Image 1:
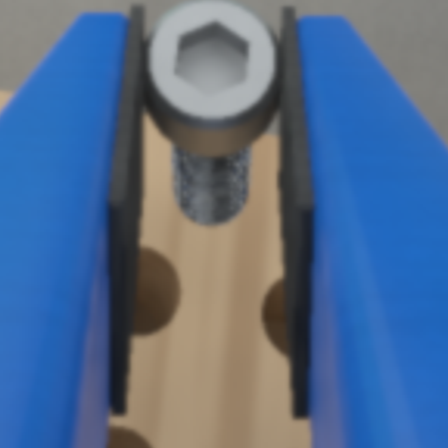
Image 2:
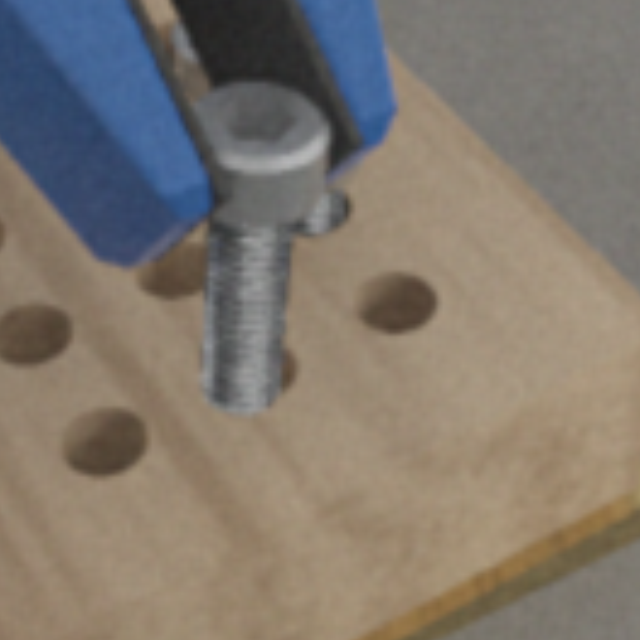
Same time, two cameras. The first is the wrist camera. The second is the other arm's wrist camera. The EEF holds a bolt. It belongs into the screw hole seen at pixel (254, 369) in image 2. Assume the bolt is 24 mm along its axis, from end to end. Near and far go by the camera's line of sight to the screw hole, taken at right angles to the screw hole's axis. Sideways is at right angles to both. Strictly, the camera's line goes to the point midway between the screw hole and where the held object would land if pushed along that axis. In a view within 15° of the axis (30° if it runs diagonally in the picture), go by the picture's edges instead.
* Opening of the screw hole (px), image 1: (137,290)
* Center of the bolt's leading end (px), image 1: (211,190)
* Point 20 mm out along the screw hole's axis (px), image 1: (170,198)
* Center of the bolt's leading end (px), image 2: (240,389)
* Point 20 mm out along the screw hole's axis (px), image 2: (234,181)
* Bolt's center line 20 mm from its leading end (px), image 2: (254,167)
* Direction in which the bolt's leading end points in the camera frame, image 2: [-0.07, 0.67, 0.73]
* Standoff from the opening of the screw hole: 6.5 mm
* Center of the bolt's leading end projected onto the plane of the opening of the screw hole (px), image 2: (246,444)
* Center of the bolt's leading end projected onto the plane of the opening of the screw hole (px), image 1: (198,219)

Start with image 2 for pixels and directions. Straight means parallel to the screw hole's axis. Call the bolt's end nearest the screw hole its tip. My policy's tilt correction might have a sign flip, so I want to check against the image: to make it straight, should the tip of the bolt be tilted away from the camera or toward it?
The tip should be tilted away from the camera.

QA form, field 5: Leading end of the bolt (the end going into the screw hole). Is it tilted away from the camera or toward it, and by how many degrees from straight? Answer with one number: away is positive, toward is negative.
-4°

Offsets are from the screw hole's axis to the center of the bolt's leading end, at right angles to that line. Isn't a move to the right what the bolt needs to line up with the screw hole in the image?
Yes

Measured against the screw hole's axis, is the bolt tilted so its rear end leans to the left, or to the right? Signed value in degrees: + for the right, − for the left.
7

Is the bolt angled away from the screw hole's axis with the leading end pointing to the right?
No

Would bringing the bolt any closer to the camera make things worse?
Yes

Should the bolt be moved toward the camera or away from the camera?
away from the camera
